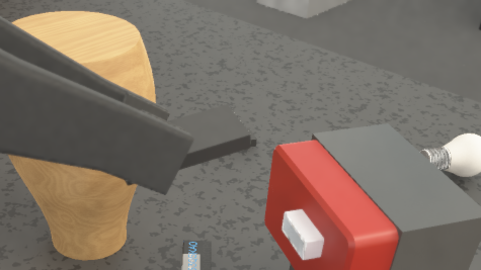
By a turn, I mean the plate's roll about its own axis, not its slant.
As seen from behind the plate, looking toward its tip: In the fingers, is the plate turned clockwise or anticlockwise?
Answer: clockwise

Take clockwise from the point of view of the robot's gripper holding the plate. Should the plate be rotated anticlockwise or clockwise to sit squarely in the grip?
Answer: anticlockwise

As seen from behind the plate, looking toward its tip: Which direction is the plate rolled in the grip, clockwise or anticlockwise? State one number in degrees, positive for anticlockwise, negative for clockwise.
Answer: -20
